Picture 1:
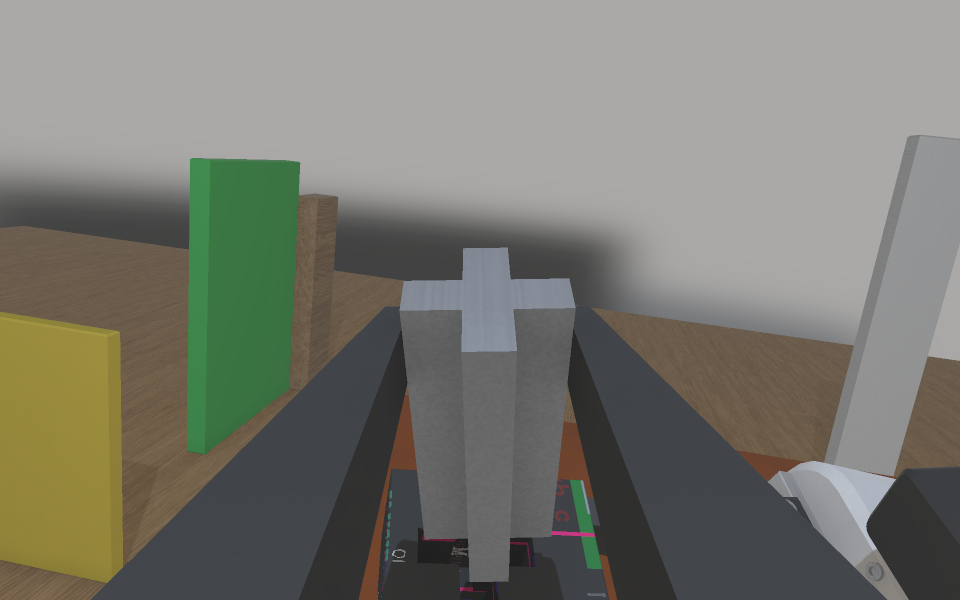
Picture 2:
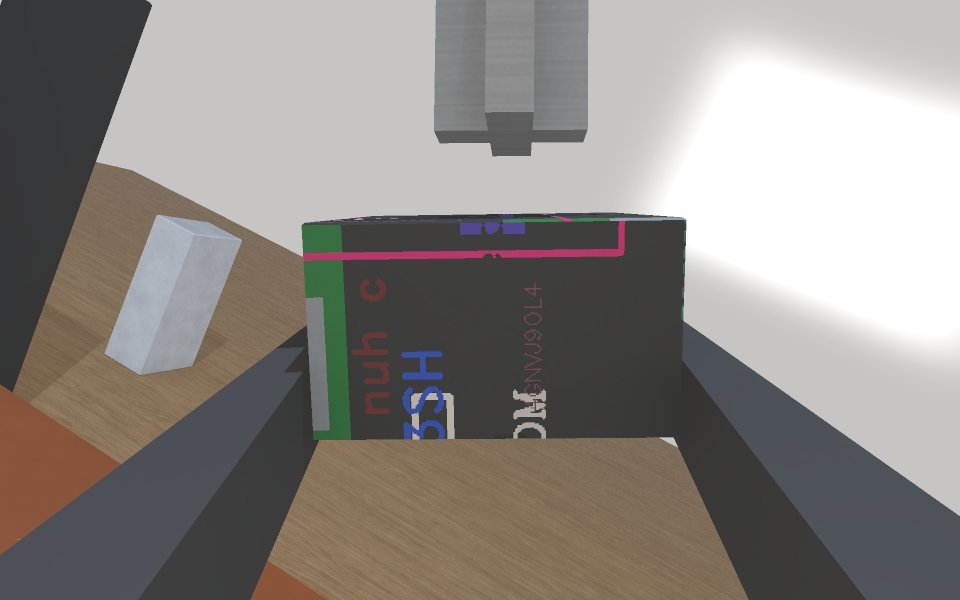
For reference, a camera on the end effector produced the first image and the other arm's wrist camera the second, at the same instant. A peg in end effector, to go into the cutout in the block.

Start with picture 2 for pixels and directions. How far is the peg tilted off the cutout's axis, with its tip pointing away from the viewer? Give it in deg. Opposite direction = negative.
-11
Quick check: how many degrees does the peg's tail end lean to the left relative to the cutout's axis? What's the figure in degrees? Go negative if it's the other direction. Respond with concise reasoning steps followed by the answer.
Tip at (510, 136)
20 mm back along its center line: (511, 20)
If it were straight, that would be at (509, 11)
The difference has a component of 1.9 px to the right
At about 6.0 px/mm, that's 1.9 / 6.0 = 0.3 mm
Its tail end leans asin(0.3 / 20) = 1° that way, so its tip points to the left
=> -1
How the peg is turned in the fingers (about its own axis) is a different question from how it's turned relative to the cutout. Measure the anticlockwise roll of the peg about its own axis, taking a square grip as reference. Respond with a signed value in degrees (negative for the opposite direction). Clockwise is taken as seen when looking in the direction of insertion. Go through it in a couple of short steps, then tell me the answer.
Across its tip, its midline runs from (436, 137) to (585, 136)
Square in the fingers, that would run from (437, 137) to (585, 135)
So it's rolled about 1° anticlockwise
=> 1
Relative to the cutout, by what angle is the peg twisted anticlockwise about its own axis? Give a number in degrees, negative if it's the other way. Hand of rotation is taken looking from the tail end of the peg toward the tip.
-3
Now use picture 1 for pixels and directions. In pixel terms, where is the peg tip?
(487, 521)
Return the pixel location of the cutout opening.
(476, 547)
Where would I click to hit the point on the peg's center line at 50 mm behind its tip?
(487, 333)
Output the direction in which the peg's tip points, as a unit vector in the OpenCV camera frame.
[0.01, 0.80, 0.60]
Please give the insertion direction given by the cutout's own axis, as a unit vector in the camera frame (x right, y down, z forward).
[-0.18, 0.78, 0.60]
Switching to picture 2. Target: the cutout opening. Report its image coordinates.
(522, 215)
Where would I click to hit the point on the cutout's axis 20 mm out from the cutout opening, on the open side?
(522, 94)
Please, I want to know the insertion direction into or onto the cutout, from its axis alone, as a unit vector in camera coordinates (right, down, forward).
[0.01, 0.99, 0.14]
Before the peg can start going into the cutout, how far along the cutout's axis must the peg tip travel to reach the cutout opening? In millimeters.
13.2 mm
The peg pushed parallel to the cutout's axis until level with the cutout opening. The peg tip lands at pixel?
(511, 215)
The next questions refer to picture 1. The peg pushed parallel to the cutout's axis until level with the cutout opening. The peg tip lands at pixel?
(476, 556)
